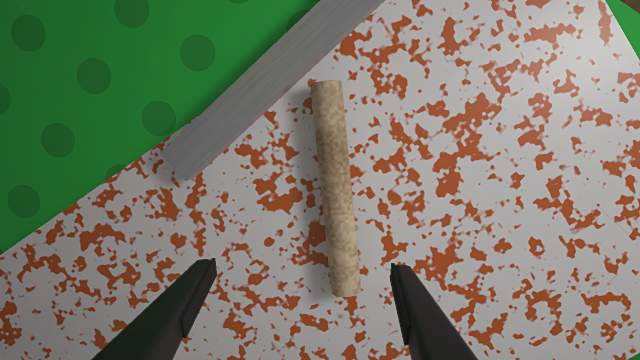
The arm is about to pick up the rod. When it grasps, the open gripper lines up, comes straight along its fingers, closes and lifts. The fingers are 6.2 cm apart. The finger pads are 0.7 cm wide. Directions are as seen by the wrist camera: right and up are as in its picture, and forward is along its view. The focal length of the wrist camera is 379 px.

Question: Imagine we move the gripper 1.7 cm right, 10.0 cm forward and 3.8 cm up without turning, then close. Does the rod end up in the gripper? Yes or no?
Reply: No
